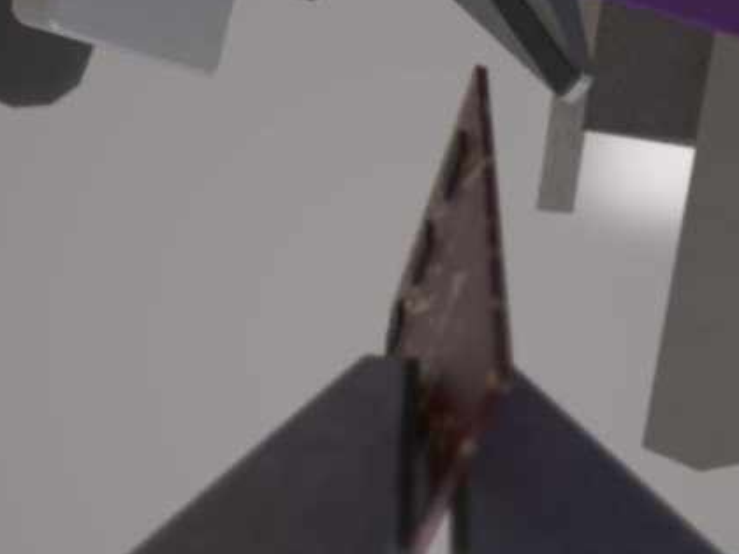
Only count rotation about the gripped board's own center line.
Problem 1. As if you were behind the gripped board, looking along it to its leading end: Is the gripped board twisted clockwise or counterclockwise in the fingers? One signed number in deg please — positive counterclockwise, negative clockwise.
-16
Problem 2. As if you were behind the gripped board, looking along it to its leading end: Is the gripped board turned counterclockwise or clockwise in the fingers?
Clockwise
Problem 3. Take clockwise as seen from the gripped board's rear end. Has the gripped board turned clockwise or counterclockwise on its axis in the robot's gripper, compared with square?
Clockwise
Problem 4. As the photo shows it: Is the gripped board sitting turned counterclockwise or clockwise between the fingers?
Clockwise
